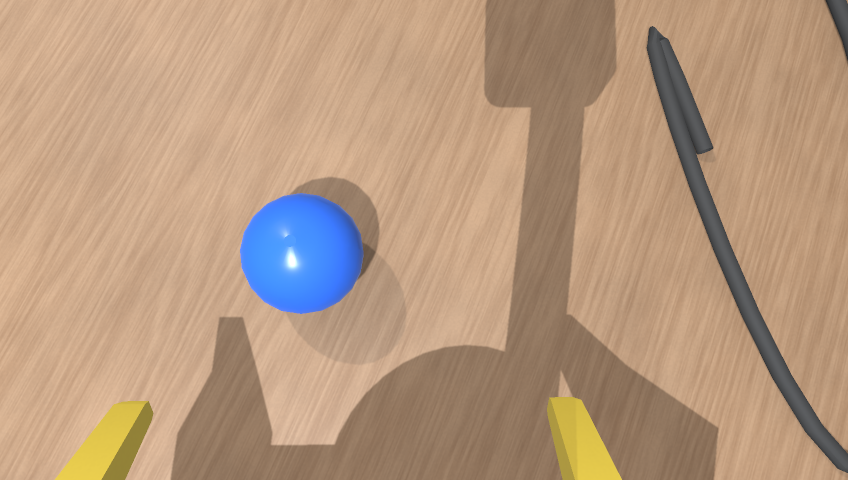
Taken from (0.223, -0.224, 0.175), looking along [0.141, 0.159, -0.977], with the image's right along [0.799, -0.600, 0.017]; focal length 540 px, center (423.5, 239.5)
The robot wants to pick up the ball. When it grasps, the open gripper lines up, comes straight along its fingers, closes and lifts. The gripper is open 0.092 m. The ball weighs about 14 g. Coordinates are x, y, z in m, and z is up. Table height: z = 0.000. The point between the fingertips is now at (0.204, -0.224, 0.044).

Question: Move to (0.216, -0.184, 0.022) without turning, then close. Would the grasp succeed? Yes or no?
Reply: Yes

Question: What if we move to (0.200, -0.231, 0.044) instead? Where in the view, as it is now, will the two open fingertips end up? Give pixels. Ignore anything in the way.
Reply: (147, 443) and (549, 438)

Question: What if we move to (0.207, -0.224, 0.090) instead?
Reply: (12, 426) and (633, 420)

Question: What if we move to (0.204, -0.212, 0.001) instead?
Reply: (195, 360) and (489, 358)

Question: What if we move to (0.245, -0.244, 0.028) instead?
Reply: (353, 367) and (698, 364)

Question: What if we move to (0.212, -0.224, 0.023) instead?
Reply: (211, 383) and (549, 380)

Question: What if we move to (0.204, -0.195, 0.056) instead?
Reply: (54, 299) and (476, 297)
